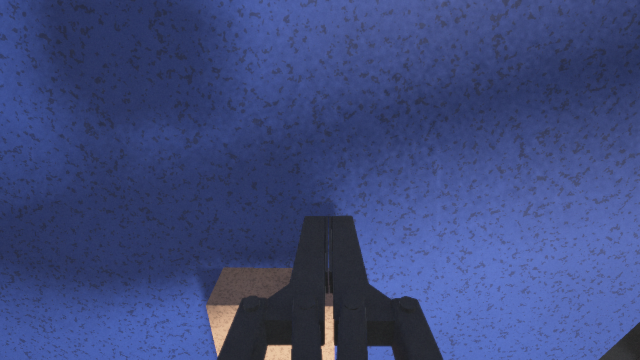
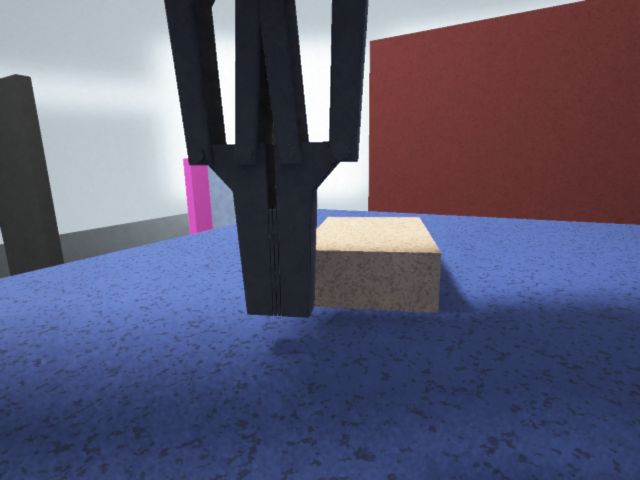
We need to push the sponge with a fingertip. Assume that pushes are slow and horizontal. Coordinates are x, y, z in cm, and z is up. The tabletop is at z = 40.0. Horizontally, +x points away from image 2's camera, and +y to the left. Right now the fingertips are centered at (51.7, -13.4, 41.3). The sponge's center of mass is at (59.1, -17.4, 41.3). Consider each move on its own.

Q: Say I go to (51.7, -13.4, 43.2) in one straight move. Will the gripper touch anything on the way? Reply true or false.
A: false

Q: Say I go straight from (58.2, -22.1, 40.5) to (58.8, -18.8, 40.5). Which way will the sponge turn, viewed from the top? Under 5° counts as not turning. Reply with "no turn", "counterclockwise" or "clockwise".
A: no turn

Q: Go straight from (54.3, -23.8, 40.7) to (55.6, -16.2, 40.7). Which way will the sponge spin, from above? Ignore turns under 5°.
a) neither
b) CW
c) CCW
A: b

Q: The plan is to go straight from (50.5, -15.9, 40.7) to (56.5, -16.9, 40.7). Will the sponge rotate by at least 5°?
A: No

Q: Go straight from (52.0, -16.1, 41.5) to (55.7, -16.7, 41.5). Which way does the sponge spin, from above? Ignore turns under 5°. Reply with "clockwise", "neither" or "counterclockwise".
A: neither

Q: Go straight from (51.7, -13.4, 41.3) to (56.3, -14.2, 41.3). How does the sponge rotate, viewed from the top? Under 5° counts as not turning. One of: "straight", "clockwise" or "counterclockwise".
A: clockwise

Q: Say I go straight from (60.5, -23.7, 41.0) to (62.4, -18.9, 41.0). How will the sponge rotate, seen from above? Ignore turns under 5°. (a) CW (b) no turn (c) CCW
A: c

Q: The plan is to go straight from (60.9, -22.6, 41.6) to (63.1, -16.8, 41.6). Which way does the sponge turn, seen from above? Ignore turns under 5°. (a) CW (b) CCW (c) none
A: b

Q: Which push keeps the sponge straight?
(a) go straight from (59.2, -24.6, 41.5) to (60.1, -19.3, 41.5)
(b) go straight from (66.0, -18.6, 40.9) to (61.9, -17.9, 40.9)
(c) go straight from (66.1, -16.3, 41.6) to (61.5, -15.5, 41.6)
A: (b)

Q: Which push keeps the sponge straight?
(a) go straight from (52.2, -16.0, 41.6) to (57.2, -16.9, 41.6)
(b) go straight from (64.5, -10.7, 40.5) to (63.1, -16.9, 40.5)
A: (a)
